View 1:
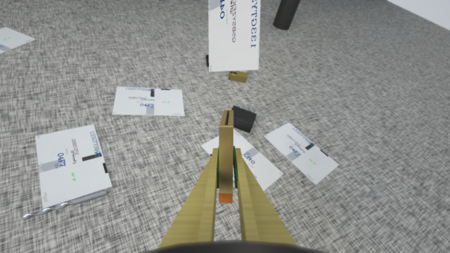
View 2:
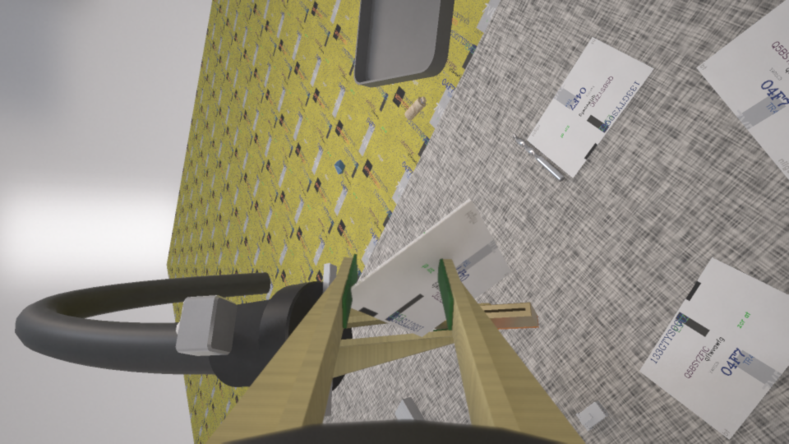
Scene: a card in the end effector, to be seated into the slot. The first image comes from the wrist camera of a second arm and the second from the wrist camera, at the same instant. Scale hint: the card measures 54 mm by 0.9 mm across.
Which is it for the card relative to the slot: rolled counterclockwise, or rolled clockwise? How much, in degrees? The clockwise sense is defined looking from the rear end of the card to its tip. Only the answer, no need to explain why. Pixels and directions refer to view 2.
32 degrees counterclockwise

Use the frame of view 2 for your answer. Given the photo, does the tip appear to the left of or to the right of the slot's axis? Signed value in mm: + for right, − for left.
+2.2

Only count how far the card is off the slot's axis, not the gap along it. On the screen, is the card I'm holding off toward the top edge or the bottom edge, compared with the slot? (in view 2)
bottom

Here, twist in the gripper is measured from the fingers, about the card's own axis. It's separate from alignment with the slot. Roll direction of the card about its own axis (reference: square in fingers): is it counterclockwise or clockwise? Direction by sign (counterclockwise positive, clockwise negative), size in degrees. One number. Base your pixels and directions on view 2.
+32
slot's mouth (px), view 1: (227, 116)
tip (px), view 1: (229, 71)
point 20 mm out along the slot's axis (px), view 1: (227, 83)
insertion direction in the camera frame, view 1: [0.00, 0.98, 0.20]
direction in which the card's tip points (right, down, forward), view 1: [0.00, 0.98, 0.20]
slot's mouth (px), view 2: (473, 312)
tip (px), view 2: (465, 304)
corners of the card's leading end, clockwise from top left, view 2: (423, 333), (508, 272), (509, 274), (424, 335)
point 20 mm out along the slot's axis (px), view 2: (464, 305)
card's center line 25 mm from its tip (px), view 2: (452, 293)
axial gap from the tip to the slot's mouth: 27.0 mm
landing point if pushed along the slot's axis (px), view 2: (477, 314)
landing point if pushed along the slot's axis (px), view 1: (229, 115)

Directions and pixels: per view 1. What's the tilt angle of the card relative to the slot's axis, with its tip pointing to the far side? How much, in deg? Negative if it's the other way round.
0

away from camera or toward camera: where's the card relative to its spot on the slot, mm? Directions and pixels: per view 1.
away from camera, 2.2 mm
